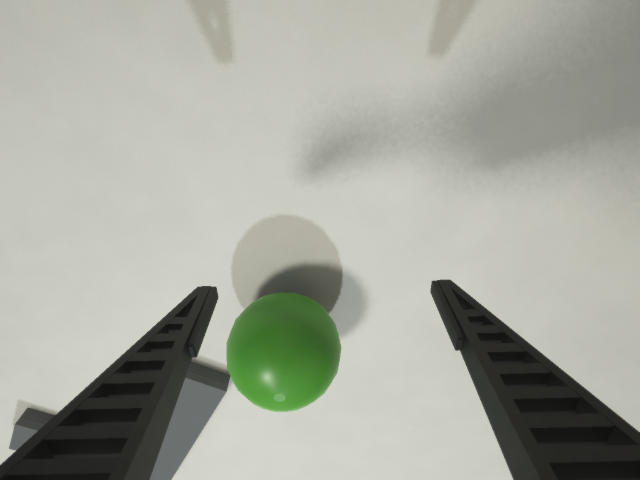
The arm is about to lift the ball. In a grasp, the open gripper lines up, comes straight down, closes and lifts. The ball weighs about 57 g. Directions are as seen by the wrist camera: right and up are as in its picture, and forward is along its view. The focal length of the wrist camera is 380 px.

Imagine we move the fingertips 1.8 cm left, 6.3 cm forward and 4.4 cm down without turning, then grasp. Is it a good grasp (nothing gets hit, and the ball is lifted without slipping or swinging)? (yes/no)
yes

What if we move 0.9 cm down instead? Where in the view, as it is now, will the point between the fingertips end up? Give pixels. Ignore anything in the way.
[324, 315]

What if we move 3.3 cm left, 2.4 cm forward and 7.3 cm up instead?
[238, 90]

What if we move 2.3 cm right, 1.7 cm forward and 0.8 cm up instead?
[386, 260]
